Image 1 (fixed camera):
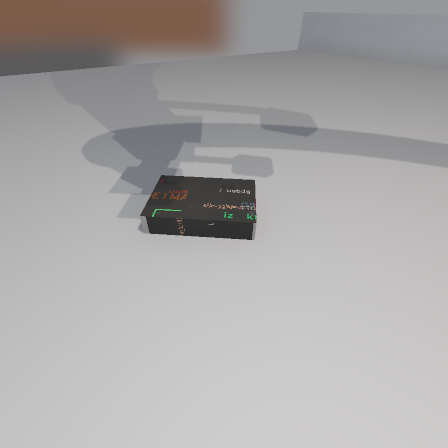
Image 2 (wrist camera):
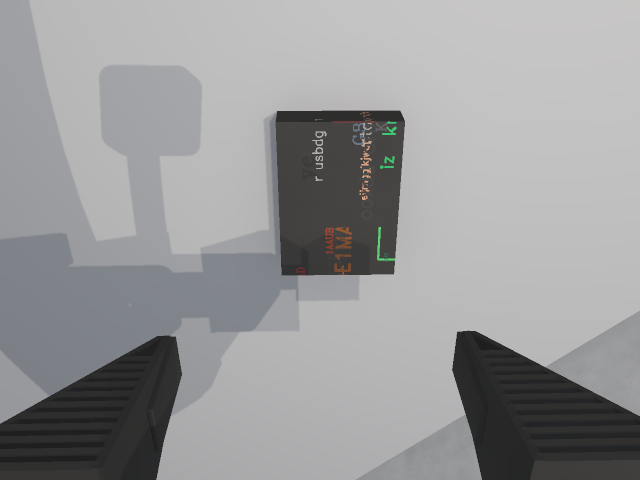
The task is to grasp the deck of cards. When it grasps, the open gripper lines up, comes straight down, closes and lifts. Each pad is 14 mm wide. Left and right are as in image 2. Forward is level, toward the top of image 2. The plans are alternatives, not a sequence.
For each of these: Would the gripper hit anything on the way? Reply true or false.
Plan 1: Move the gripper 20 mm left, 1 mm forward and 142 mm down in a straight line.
false
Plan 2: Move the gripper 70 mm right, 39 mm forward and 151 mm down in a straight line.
false
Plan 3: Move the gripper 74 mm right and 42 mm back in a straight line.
false
